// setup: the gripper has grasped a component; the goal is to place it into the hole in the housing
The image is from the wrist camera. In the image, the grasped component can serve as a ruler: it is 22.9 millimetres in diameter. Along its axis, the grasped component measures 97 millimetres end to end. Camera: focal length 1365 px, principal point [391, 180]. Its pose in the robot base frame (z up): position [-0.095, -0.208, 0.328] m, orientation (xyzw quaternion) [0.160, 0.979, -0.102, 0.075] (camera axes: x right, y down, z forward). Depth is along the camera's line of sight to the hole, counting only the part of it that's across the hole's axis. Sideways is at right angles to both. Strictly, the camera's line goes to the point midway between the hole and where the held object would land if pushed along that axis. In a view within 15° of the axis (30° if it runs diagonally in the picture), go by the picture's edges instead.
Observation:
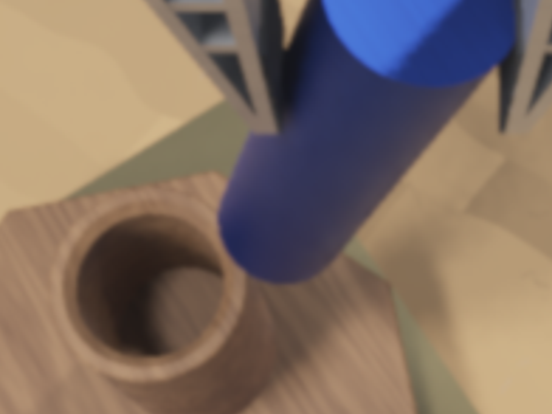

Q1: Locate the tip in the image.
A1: [282, 221]

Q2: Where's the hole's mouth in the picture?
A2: [148, 282]

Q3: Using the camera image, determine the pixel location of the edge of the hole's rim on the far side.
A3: [117, 218]

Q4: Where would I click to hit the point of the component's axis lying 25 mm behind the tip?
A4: [307, 180]

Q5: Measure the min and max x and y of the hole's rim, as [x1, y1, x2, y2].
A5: [73, 210, 222, 356]

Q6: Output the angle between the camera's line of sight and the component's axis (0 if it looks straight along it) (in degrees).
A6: 18

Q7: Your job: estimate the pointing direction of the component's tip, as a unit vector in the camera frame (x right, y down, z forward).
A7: [-0.23, 0.29, 0.93]

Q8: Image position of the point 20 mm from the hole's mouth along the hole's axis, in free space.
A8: [127, 255]

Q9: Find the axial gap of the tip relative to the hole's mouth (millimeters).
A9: 12.0

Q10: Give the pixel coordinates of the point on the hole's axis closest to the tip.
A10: [136, 266]

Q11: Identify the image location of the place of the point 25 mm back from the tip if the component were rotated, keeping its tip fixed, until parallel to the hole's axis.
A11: [270, 178]

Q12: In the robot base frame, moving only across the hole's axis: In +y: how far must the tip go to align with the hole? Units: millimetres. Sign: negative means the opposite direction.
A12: +0.3

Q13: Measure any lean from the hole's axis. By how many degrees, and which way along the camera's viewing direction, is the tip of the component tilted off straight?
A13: 6° away from the camera

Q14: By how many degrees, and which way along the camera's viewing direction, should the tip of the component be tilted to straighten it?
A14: 6° toward the camera

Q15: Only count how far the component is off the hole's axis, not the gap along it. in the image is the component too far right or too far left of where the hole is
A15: too far right

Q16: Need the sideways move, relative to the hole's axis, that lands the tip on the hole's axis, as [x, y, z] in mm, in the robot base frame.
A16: [25.9, 0.3, 5.5]

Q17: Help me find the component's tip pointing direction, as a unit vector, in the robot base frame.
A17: [0.42, -0.01, -0.91]

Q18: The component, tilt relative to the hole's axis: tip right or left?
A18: Left

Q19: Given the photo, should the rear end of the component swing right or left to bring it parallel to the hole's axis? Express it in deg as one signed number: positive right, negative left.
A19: -12
